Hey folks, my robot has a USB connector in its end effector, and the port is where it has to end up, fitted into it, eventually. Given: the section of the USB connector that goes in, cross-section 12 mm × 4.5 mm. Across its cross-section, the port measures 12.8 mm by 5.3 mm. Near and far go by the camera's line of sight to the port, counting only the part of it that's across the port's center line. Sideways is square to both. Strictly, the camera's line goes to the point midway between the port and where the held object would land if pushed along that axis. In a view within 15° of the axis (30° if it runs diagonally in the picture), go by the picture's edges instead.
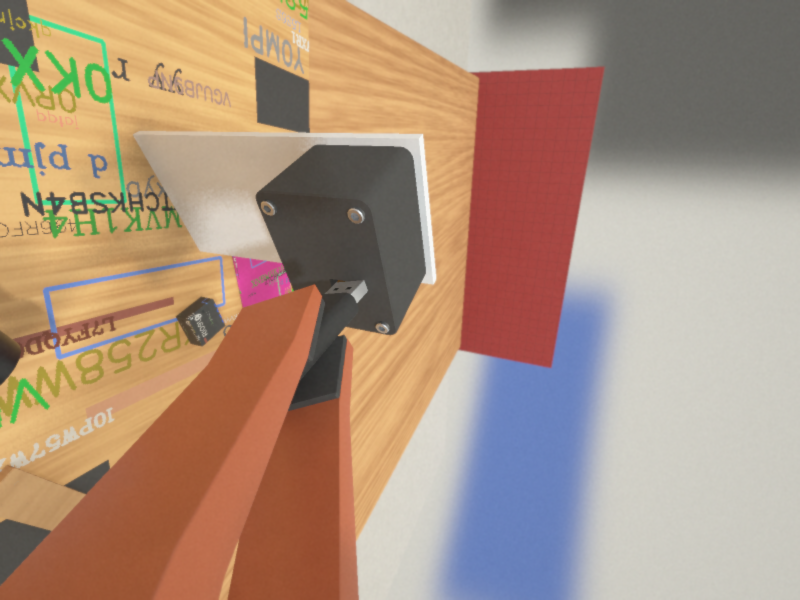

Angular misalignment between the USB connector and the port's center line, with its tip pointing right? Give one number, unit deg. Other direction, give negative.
7
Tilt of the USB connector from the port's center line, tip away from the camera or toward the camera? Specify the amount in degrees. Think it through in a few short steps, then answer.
If it were straight, the USB connector would be seen about 51° from end-on
It's seen about 42° from end-on
Its rear end leans 51 - 42 = 9° toward the camera, so its tip points away from the camera
=> away, 9°
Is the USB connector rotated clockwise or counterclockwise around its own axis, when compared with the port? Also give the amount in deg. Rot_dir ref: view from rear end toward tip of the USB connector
counterclockwise, 13°
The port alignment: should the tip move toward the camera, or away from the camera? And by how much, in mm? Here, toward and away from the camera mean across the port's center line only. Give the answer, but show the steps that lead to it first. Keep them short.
Tip at (352, 286), port at (346, 286)
Gap along the axis ≈ 0.8 mm
Pushed straight in, it lands at (353, 285)
Its miss has a component of 5.0 px toward the camera
Scale that way ≈ 1.75 px/mm
Offset = 5.0 / 1.75 = 2.9 mm
=> away, 2.9 mm
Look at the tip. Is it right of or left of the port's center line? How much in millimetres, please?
right, 1.8 mm
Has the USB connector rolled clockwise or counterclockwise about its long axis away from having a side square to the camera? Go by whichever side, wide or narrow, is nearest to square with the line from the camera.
clockwise
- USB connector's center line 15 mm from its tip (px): (330, 308)
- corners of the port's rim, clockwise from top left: (329, 278), (360, 283), (363, 294), (332, 289)
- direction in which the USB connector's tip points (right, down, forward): [0.36, -0.51, 0.78]
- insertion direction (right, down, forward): [0.34, -0.67, 0.66]
